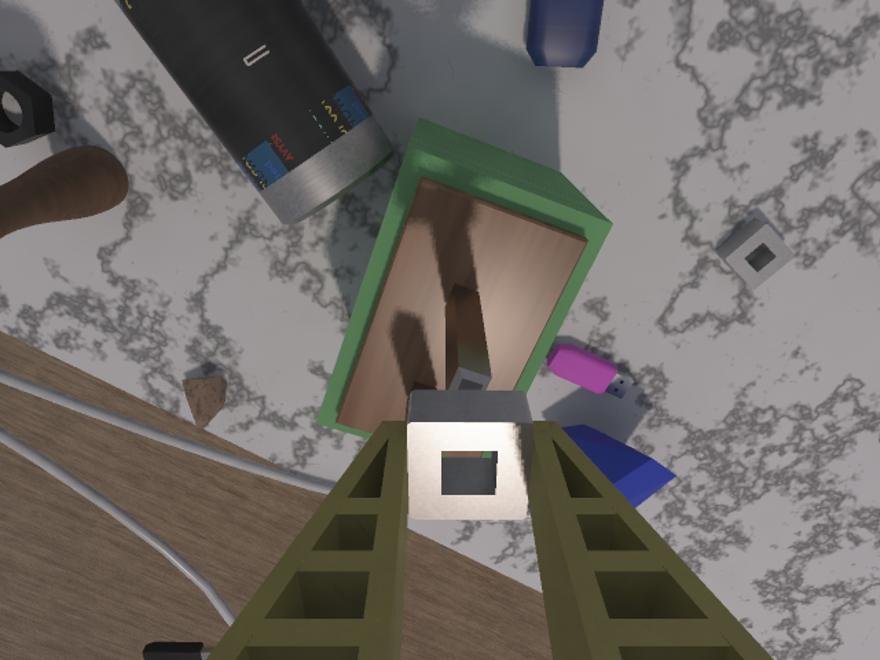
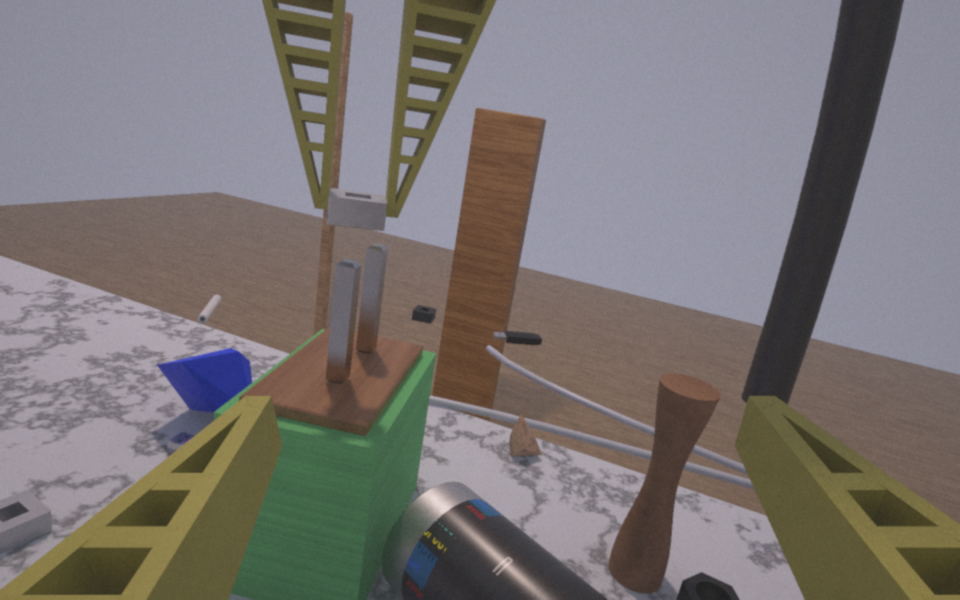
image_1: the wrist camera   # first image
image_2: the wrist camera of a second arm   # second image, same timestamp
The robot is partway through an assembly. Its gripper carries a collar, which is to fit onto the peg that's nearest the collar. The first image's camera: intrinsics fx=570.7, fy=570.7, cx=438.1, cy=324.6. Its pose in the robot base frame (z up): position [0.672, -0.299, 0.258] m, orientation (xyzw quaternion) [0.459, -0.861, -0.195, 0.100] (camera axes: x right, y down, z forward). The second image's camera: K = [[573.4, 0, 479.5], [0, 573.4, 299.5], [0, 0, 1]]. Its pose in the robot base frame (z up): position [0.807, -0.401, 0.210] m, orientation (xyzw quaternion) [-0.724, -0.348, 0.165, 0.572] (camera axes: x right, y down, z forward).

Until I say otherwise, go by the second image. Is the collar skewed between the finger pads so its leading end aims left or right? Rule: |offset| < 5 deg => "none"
none
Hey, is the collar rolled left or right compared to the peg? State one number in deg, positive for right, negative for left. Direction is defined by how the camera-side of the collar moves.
20
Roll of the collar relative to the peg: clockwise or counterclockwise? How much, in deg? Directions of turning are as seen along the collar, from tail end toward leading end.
Counterclockwise, 20 deg
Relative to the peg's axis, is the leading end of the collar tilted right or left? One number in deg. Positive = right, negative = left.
0
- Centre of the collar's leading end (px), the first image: [466, 437]
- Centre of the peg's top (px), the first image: [468, 390]
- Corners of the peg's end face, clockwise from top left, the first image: [462, 378], [483, 384], [475, 402], [454, 395]
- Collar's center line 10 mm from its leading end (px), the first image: [468, 469]
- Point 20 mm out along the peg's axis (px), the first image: [473, 444]
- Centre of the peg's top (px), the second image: [349, 261]
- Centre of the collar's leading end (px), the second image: [355, 222]
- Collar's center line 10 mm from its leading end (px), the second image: [358, 198]
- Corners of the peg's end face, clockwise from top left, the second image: [341, 261], [345, 258], [357, 260], [352, 263]
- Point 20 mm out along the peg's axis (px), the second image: [353, 213]
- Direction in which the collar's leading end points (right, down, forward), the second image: [-0.16, 0.94, 0.29]
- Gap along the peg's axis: 16.3 mm
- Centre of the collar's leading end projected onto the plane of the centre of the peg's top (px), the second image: [351, 260]
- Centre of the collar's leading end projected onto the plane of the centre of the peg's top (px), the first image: [464, 393]
